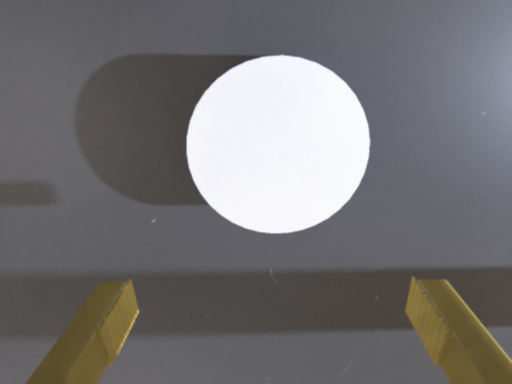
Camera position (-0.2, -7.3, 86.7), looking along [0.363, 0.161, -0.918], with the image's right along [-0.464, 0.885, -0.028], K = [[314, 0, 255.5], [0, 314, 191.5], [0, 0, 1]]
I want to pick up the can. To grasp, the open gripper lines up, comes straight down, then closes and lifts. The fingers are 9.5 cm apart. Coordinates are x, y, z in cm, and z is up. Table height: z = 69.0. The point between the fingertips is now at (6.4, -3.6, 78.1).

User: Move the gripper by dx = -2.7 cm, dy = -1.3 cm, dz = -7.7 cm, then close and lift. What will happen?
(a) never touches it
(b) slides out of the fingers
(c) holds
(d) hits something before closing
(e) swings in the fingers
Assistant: c

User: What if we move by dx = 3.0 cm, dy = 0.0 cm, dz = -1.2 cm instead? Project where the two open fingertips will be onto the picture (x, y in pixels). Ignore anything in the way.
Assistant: (123, 324) and (349, 324)
